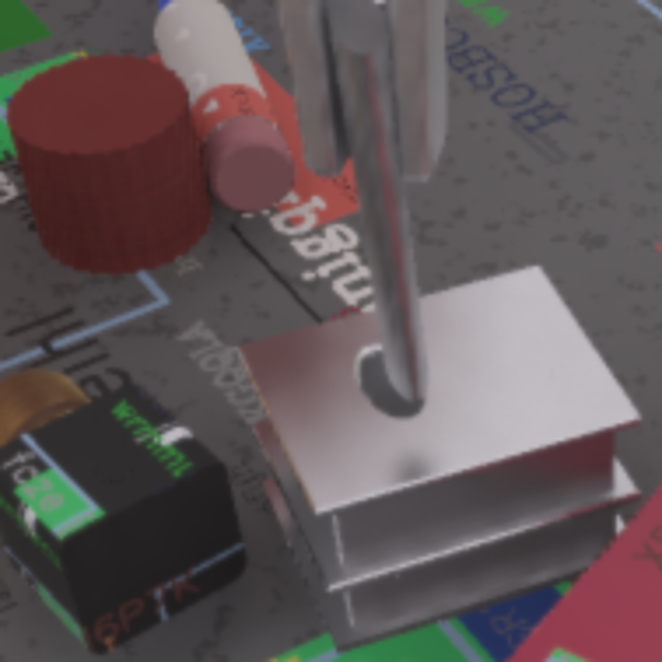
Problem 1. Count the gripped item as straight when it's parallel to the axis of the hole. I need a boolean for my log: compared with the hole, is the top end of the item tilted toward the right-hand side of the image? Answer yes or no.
no
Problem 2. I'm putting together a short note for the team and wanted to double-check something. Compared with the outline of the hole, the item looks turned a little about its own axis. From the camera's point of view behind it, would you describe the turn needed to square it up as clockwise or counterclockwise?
Counterclockwise
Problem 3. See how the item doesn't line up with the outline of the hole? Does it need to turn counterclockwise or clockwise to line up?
counterclockwise
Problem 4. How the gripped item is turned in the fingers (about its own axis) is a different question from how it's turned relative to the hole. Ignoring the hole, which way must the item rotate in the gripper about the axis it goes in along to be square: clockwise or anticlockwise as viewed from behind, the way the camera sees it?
clockwise
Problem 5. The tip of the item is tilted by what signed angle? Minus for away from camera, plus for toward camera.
-6°
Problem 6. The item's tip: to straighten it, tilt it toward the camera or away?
Toward, by 6°.
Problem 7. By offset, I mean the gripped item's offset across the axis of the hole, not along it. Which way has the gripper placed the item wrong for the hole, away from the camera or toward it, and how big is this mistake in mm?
Toward the camera, 11 mm.
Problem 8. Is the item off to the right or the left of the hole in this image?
The right
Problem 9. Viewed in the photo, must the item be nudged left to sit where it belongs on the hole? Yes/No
Yes
